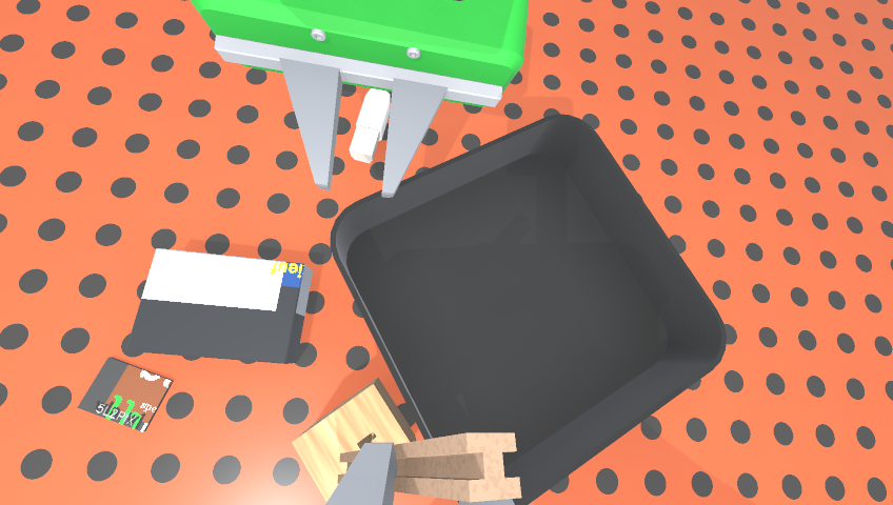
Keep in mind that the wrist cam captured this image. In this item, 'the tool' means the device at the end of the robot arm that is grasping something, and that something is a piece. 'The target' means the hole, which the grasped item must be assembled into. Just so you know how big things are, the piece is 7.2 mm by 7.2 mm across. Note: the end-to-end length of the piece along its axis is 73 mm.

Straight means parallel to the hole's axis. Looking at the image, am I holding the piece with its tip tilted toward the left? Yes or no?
Yes
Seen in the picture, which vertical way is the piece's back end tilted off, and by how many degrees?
Up, 13.6°
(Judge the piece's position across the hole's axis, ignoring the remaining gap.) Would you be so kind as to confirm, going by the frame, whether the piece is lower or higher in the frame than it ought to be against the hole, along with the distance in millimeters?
Higher, 5 mm
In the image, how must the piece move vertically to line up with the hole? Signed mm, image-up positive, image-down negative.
-5 mm
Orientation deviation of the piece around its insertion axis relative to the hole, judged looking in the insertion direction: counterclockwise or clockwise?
clockwise
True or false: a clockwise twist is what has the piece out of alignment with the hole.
True
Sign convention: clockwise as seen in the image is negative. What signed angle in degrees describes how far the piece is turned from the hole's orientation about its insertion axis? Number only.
-37.3
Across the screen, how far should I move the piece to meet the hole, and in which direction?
2 mm to the right
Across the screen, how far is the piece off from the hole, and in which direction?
2 mm to the left
